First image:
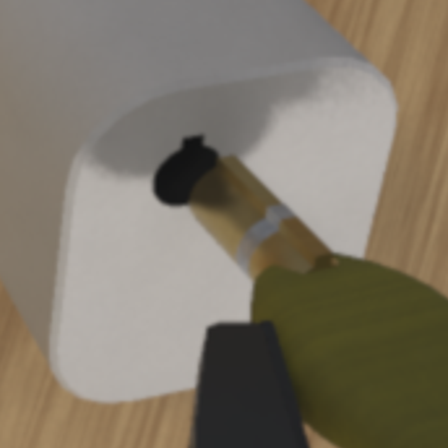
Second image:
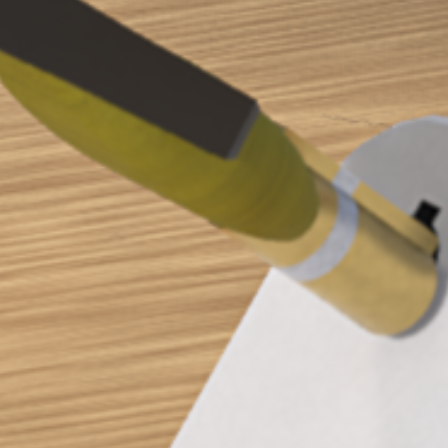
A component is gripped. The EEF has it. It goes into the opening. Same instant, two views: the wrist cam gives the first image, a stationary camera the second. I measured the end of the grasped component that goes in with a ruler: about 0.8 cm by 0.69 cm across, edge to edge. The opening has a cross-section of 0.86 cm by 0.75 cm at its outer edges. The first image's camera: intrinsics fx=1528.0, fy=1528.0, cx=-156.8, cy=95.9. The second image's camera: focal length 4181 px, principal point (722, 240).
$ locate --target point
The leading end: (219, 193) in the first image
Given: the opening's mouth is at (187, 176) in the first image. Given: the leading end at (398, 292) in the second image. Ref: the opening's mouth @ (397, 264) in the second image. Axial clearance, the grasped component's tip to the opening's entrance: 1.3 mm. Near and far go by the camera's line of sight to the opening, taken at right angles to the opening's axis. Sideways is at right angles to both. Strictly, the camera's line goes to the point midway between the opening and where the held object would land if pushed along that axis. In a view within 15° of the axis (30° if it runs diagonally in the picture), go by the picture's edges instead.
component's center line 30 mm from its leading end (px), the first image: (407, 390)
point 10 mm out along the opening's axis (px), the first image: (236, 238)
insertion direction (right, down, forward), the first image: [-0.27, -0.54, 0.80]
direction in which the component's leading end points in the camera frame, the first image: [-0.31, -0.48, 0.82]
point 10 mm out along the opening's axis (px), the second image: (300, 205)
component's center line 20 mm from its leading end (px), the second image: (212, 160)
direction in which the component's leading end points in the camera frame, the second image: [0.55, 0.43, 0.72]
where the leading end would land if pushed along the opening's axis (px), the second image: (411, 299)
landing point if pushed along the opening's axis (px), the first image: (212, 185)
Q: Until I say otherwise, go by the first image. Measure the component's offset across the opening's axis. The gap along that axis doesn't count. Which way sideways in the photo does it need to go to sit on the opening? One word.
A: left
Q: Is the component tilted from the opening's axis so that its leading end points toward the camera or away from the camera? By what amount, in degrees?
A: away, 0.9 degrees
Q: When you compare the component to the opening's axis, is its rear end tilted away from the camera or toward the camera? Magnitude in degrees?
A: toward, 0.9 degrees
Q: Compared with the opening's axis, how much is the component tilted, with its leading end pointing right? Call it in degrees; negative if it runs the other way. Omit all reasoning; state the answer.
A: -3.7
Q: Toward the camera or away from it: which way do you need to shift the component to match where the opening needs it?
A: Toward
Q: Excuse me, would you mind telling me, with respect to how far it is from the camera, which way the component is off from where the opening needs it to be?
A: Too far from the camera
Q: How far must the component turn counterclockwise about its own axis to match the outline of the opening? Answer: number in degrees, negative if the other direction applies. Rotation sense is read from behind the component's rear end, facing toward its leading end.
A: +0.3
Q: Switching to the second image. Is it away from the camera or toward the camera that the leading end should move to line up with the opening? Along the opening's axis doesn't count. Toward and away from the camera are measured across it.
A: away
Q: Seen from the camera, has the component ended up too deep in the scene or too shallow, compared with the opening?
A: Too shallow
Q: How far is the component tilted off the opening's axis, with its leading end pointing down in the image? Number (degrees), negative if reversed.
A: +3.1
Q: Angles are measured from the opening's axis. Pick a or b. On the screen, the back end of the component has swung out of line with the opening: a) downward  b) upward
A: b
